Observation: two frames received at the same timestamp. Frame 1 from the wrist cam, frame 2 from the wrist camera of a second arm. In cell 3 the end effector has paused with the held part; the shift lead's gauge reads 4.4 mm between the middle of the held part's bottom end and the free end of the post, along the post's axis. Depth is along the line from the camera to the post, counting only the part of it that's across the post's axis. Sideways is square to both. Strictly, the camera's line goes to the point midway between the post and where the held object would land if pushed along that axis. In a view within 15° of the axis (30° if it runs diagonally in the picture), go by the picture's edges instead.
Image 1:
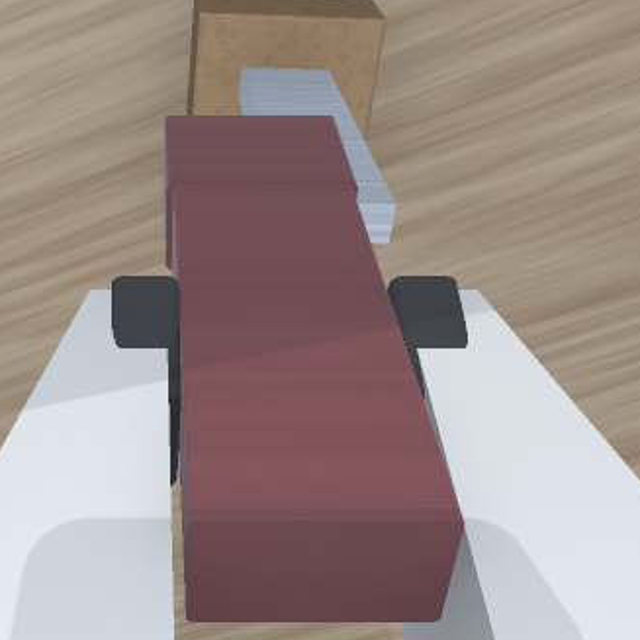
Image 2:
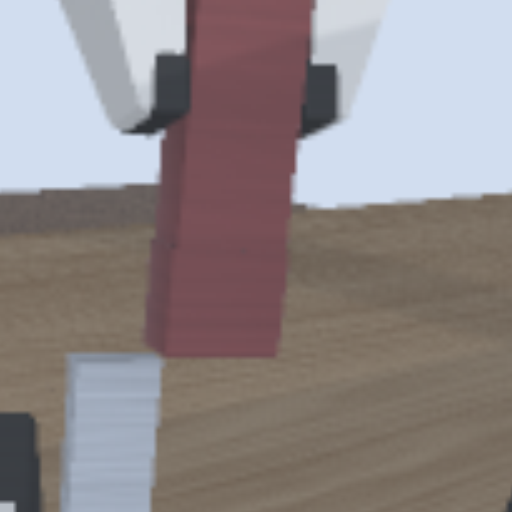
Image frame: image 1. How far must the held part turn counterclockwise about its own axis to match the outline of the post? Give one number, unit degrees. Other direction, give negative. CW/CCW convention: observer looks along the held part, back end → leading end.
-2.2
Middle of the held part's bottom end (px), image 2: (210, 350)

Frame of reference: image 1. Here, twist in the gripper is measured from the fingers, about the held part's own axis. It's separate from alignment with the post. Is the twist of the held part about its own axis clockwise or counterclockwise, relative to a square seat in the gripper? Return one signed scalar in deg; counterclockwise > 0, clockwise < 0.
0.0
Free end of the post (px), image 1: (335, 222)

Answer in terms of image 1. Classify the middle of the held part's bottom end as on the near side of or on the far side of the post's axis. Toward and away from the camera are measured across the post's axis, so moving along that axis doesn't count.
Near side

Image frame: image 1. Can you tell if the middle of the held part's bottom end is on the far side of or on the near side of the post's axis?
Near side
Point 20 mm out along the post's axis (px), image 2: (122, 253)
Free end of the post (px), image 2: (115, 357)

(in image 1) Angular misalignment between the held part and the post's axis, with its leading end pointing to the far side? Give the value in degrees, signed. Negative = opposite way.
-2.7

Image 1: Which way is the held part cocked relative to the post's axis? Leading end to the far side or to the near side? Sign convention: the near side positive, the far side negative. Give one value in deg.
2.7
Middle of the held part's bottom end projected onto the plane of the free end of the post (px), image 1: (243, 144)
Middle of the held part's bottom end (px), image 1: (247, 156)
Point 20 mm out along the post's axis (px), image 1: (361, 290)
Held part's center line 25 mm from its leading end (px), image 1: (263, 250)
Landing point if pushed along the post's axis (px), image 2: (207, 373)

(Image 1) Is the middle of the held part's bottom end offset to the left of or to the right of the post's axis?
Left

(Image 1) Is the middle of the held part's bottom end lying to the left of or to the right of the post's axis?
Left

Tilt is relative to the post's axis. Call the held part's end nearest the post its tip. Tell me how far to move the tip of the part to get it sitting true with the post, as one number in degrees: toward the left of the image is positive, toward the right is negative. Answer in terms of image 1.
2.1°

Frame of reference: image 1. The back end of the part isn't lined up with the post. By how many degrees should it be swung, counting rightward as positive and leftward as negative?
+2.1°

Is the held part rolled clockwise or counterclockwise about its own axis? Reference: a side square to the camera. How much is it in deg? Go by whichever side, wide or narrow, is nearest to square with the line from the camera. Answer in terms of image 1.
12.4° clockwise
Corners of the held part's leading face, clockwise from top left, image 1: (164, 114), (335, 114), (325, 196), (163, 196)

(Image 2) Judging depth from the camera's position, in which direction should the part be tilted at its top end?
Toward the camera's position

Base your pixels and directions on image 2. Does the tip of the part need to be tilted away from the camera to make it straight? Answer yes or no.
yes
